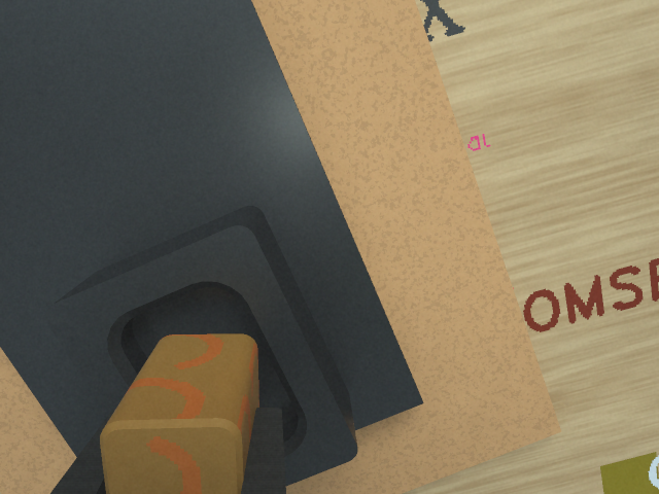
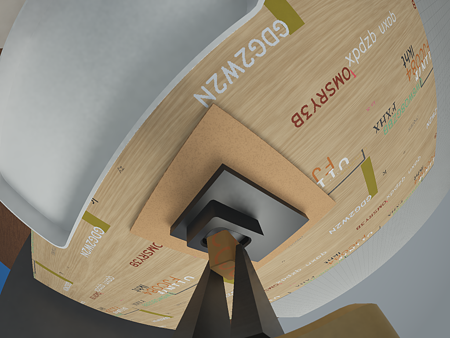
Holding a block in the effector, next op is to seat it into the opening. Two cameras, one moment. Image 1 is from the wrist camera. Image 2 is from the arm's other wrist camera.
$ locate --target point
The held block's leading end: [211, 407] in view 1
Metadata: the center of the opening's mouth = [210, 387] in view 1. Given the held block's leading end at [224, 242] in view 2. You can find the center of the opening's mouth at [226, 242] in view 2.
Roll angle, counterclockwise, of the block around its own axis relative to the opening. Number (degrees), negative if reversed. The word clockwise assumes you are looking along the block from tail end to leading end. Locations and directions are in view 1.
-24
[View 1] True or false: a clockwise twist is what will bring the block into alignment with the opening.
False
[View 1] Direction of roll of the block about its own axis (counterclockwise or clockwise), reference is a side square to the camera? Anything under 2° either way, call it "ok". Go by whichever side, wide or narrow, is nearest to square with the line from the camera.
Counterclockwise
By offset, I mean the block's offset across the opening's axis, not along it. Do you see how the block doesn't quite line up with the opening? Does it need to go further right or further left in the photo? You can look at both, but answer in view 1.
It needs to go further left.
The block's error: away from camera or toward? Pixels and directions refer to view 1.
Away from the camera.
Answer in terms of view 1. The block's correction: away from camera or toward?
Toward the camera.
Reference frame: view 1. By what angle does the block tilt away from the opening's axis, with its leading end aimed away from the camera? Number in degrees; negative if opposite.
1
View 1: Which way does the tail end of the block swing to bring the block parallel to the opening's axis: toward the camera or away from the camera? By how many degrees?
Away, 1°
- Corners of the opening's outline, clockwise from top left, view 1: [104, 331], [224, 280], [307, 439], [198, 483]
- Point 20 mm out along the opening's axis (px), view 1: [177, 483]
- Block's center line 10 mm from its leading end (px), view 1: [198, 450]
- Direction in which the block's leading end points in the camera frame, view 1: [-0.06, -0.25, 0.97]
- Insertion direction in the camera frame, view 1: [-0.05, -0.27, 0.96]
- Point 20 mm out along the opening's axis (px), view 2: [232, 267]
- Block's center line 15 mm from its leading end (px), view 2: [228, 261]
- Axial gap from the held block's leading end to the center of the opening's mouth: 1.4 mm
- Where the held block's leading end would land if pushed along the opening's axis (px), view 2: [224, 240]
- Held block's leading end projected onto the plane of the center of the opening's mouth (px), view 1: [213, 401]
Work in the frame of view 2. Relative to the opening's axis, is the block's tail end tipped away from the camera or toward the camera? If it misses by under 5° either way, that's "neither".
neither
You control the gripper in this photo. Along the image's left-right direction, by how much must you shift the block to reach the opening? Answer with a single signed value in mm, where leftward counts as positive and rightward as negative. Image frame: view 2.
-1.1 mm
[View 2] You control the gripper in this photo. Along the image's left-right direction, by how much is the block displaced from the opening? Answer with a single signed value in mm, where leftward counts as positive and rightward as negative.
+1.1 mm
